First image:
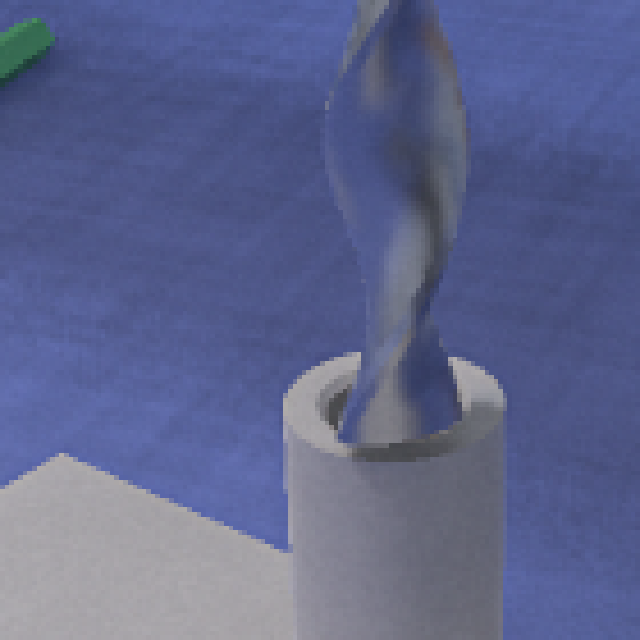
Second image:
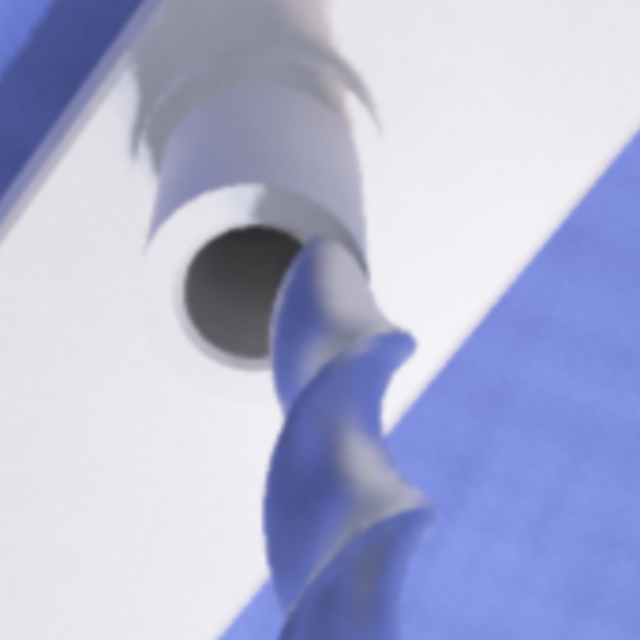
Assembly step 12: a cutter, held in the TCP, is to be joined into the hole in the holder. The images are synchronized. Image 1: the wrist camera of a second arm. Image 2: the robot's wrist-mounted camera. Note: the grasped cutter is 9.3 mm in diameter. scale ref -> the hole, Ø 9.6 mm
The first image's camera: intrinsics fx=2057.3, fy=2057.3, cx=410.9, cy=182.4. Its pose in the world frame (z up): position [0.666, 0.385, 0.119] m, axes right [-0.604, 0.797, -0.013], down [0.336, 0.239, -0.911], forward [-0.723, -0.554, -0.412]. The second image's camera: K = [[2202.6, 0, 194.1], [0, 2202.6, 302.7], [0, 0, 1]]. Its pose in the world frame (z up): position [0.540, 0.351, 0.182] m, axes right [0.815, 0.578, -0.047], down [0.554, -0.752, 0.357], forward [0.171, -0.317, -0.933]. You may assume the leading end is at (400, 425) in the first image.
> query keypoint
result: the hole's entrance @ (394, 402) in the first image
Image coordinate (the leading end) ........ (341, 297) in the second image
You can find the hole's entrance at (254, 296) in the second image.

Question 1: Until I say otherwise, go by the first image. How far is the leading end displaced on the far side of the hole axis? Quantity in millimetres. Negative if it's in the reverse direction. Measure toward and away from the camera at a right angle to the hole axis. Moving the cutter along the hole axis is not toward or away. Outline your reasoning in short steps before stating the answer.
The first image: leading end at (400, 425), hole at (394, 402)
The second image: leading end at (341, 297), hole at (254, 296)
Let g be the gap along the axis, d the offset away from the first image's camera, and s the offset to the right in the first image
s ≈ 0.4 mm
In the first image it looks -1.5 mm out along the axis: 0.86 g + 0.51 d = -1.5
In the second image it looks 5.7 mm across the axis (right is positive): -1.0 d - 0.09 s = 5.7
Solving: g = 1.7 mm, d = -5.7 mm
Answer: -5.7
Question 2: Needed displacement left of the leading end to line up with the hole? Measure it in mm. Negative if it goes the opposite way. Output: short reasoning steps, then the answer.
Leading end at (400, 425), hole at (394, 402)
Gap along the axis ≈ 1.6 mm
Pushed straight in, it lands at (400, 446)
Its miss has a component of 5.5 px right
Scale that way ≈ 14.54 px/mm
Offset = 5.5 / 14.54 = 0.4 mm
Answer: +0.4
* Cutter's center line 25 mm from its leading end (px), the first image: (394, 78)
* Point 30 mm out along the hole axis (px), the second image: (242, 494)
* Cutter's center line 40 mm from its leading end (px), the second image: (354, 589)
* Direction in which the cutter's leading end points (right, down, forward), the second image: [0.05, -0.36, 0.93]
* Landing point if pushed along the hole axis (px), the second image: (340, 288)
